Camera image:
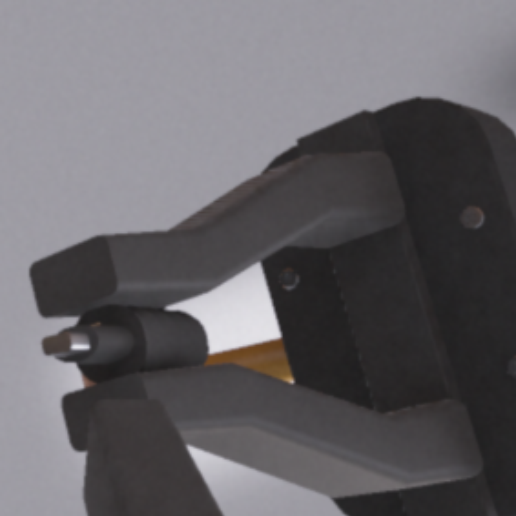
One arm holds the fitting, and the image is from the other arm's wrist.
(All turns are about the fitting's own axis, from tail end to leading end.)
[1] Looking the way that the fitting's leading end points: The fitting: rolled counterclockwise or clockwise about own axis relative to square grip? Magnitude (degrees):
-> counterclockwise, 3°
